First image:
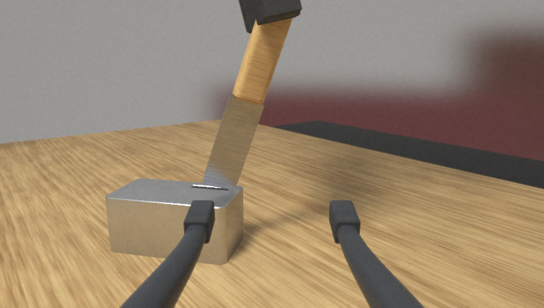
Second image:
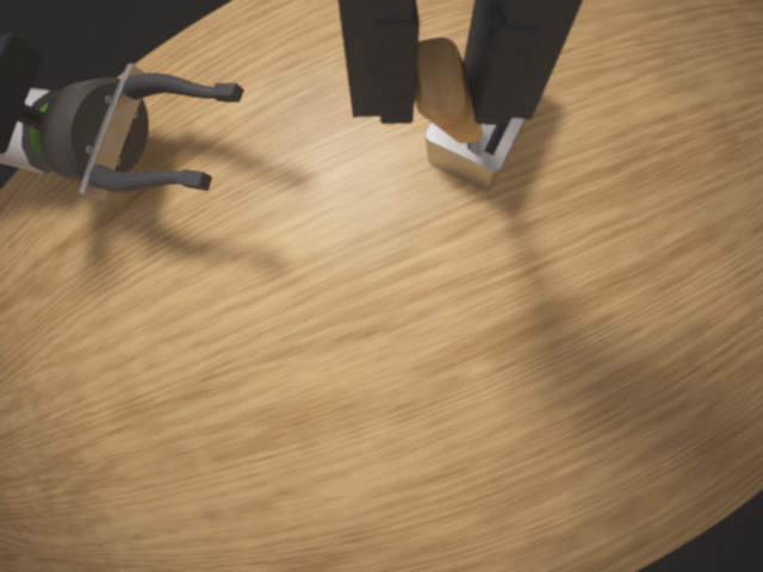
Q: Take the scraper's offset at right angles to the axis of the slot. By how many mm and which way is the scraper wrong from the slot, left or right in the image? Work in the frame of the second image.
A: 10 mm left
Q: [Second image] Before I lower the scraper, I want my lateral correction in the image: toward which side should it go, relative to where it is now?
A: The right.
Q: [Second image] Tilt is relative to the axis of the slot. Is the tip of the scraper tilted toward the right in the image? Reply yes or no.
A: yes
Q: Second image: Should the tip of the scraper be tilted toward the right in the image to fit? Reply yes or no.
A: no
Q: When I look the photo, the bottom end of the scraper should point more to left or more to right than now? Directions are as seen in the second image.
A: left
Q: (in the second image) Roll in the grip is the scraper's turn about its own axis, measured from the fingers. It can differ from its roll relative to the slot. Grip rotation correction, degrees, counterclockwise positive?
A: -5°
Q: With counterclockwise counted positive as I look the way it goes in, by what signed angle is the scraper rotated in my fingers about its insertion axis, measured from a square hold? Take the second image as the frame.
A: 5°
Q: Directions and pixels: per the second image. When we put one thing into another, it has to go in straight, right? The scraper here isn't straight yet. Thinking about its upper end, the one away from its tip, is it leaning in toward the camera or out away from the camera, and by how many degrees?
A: In toward the camera, 19 degrees.
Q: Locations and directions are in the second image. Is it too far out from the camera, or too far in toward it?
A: Too far in toward the camera, 7 mm.
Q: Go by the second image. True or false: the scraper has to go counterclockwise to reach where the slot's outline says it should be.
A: False.
